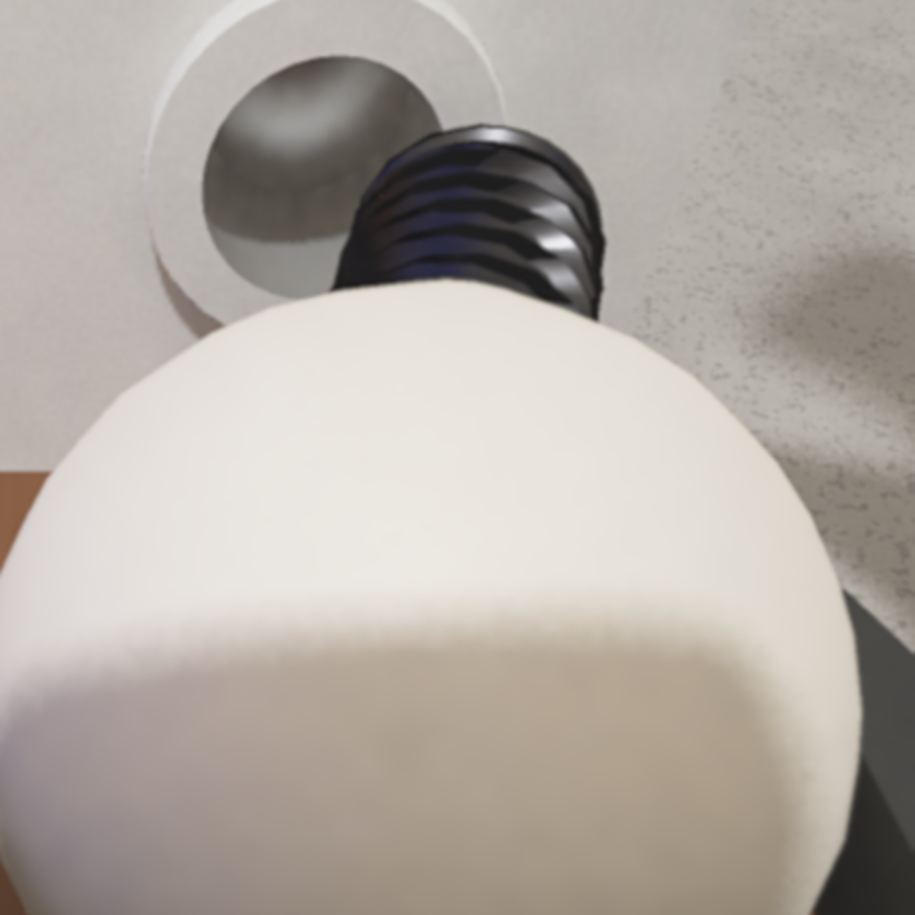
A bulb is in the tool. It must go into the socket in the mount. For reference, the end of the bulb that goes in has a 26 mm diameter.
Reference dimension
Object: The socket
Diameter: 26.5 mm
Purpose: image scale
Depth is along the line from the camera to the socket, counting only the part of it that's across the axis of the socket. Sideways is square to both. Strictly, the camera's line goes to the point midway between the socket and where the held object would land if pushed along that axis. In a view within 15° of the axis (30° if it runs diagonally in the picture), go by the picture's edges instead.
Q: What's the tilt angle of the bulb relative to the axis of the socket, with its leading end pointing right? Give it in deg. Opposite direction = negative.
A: 16
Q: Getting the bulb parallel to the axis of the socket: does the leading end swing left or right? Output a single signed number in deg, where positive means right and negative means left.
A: -16
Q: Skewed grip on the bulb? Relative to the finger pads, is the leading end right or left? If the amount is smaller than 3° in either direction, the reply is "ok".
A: Right
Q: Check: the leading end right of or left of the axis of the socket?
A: Right
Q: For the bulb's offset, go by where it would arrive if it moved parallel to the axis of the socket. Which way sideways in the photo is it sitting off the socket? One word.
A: right
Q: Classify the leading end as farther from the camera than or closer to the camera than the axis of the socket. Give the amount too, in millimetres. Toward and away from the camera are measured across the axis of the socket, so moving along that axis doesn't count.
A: Farther, 6.6 mm
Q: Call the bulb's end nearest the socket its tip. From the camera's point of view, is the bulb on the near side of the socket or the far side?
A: The far side.
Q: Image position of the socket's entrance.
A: [323, 188]
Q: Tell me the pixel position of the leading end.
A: [473, 243]
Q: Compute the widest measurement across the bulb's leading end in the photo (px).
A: 238 px
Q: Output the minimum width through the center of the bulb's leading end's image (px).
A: 209 px
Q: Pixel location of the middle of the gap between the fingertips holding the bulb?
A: [369, 625]
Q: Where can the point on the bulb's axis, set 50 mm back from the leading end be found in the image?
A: [402, 611]
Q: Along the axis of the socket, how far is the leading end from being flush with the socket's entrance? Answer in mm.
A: 9.7 mm
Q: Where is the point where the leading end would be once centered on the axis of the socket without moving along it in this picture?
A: [332, 235]
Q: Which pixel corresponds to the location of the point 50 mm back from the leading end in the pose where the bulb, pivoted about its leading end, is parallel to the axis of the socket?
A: [592, 594]
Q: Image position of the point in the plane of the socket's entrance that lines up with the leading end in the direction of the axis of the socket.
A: [457, 196]
